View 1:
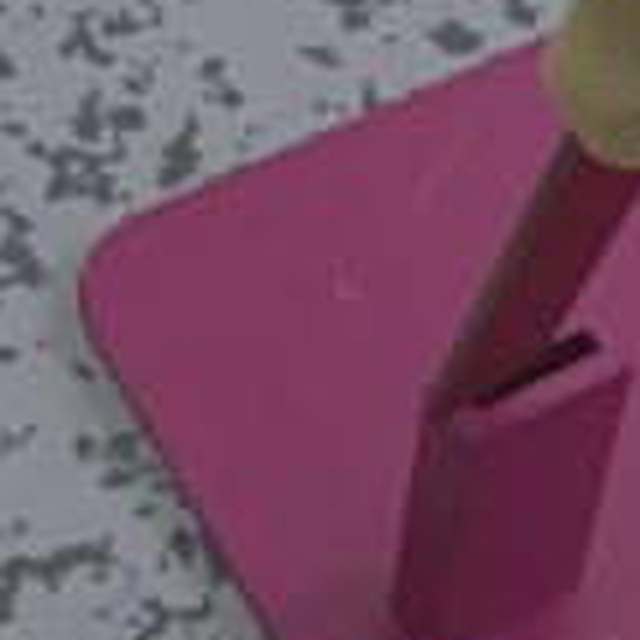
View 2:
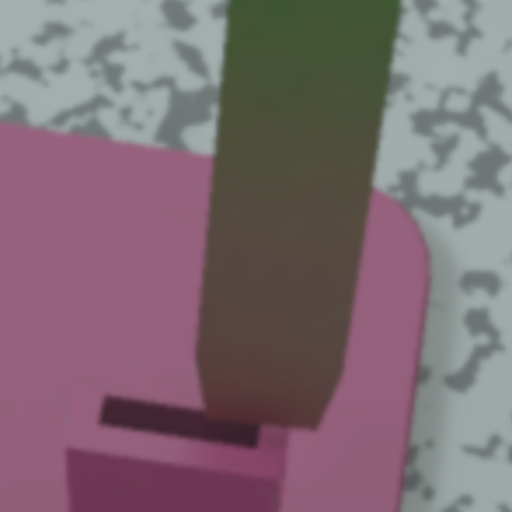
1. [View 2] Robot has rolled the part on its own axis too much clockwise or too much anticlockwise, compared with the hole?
anticlockwise
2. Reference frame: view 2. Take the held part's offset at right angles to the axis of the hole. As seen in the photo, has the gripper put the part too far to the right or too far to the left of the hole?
It has put it too far to the right.
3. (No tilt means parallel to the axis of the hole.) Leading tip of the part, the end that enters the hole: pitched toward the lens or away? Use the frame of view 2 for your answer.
Toward the lens
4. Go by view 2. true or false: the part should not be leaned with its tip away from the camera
false
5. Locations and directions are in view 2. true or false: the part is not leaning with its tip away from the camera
true
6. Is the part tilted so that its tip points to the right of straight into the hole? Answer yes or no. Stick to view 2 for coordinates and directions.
no
